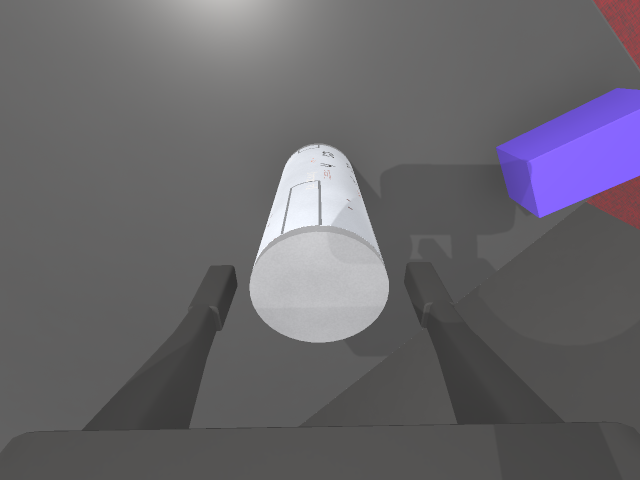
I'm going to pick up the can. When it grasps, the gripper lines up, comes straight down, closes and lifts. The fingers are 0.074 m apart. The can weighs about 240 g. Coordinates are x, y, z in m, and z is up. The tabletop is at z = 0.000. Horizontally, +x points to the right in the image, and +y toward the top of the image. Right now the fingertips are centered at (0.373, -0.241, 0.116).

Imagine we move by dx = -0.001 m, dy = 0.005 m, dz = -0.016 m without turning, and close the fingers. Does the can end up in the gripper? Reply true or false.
true

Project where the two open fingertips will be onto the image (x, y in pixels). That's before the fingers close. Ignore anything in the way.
(241, 247) and (395, 245)
